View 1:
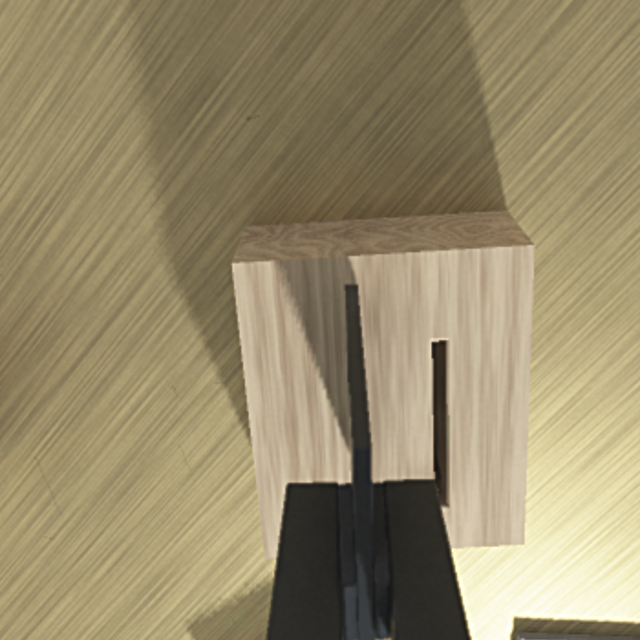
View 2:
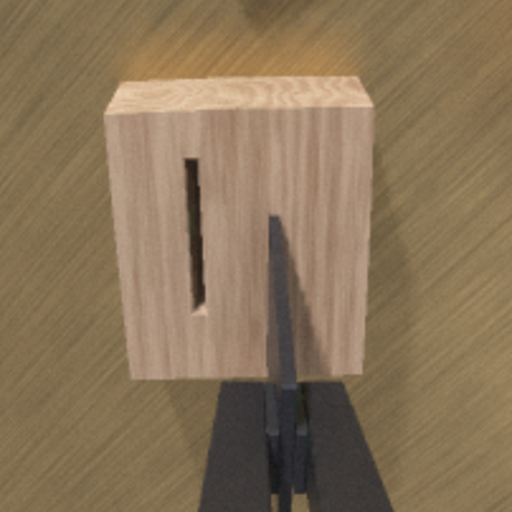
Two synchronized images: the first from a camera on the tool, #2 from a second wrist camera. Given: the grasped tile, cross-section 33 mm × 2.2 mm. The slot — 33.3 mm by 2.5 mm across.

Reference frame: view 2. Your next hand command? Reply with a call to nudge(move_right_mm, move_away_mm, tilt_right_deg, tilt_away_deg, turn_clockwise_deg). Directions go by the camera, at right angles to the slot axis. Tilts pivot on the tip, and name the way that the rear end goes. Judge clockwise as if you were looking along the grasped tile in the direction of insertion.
nudge(-15.6, -10.8, 0, 0, -2)
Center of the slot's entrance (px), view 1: x=440, y=427
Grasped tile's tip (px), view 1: x=353, y=373
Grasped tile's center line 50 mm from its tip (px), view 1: x=362, y=525
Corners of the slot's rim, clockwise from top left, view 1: x=431, y=341, x=446, y=341, x=447, y=505, x=434, y=505
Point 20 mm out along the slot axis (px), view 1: x=453, y=481
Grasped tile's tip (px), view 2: x=272, y=289
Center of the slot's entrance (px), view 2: x=195, y=239
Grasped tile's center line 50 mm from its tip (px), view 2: x=283, y=439
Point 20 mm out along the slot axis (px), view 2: x=190, y=285
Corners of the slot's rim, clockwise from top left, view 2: x=185, y=160, x=198, y=159, x=206, y=312, x=194, y=313
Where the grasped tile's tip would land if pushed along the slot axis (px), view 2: x=272, y=289
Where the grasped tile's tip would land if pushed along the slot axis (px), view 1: x=353, y=373
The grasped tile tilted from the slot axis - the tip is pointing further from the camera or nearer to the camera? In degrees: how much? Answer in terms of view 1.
0°
